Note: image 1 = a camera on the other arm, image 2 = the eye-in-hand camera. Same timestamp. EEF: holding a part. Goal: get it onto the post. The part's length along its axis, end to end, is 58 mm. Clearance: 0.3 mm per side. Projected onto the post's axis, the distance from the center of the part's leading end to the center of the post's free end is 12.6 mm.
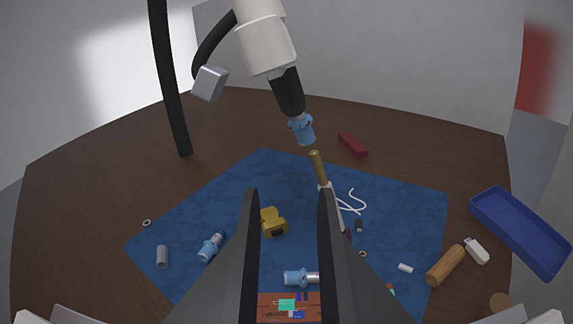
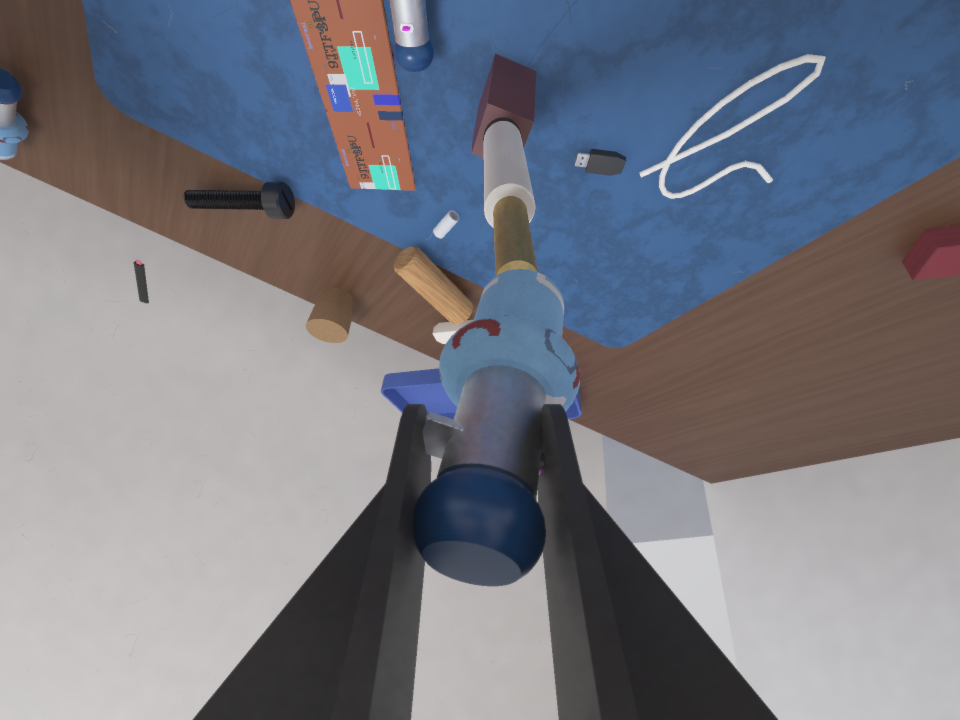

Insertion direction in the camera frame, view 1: [0.34, 0.86, 0.39]
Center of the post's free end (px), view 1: [313, 151]
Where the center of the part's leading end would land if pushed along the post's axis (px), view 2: [518, 274]
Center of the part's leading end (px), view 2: [522, 304]
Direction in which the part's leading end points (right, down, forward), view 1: [0.34, 0.77, 0.54]
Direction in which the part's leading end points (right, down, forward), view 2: [0.18, -0.67, 0.72]
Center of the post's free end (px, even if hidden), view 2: [517, 283]
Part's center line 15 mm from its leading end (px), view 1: [302, 128]

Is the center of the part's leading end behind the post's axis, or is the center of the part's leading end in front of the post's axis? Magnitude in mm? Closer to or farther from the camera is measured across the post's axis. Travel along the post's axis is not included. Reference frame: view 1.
0 mm
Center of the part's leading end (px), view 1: [307, 141]

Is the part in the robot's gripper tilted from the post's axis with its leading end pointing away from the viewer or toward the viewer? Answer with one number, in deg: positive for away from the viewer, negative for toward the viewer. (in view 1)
+10
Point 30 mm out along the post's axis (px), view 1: [304, 125]
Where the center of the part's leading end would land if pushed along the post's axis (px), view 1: [310, 151]
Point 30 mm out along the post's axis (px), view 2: [526, 366]
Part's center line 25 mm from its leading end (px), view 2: [506, 382]
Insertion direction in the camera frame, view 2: [0.00, -0.68, 0.73]

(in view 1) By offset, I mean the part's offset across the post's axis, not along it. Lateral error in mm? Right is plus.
-3 mm
